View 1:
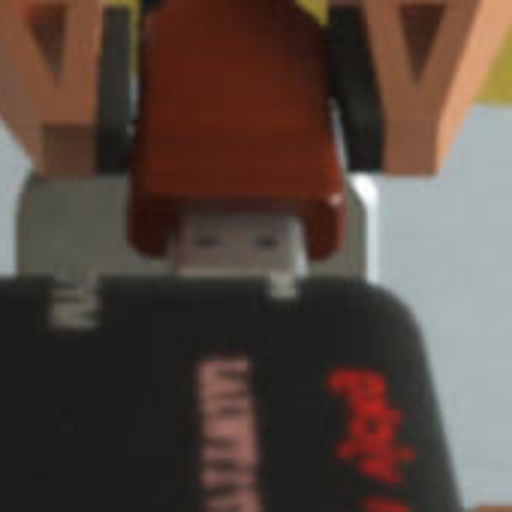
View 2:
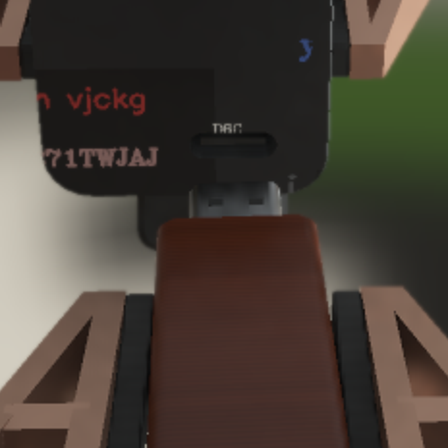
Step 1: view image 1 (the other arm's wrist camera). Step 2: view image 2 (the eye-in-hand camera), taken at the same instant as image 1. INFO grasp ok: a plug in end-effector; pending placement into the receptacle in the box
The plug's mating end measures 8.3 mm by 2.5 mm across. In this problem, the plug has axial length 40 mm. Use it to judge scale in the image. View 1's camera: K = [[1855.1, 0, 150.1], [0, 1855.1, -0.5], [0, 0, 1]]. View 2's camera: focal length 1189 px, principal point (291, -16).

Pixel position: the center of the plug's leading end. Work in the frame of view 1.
(236, 290)
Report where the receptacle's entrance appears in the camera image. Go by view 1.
(240, 372)
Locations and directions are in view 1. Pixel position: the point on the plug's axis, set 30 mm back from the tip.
(232, 66)
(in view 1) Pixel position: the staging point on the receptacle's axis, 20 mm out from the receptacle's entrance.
(226, 184)
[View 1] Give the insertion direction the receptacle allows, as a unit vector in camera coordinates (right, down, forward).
[0.00, 0.41, -0.91]
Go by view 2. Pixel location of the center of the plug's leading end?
(234, 191)
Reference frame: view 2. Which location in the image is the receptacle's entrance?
(233, 145)
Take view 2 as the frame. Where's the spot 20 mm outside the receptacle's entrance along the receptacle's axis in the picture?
(231, 272)
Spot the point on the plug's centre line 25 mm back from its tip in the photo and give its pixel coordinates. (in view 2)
(244, 389)
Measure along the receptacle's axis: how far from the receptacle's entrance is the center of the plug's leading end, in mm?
10.8 mm
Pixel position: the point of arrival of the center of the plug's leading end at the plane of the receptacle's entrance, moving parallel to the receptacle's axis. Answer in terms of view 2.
(235, 129)
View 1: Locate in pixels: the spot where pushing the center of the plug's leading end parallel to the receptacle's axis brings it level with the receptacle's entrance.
(244, 401)
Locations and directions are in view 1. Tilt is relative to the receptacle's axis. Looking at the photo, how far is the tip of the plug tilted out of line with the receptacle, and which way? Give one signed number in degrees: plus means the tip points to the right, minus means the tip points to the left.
-2°
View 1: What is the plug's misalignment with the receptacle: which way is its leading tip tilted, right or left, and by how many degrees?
Left, 2 degrees
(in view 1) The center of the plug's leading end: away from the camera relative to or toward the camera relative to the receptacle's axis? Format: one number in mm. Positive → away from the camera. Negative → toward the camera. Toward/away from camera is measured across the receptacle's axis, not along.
1.9
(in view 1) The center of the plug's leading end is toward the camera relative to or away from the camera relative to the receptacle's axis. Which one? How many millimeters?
away, 1.9 mm
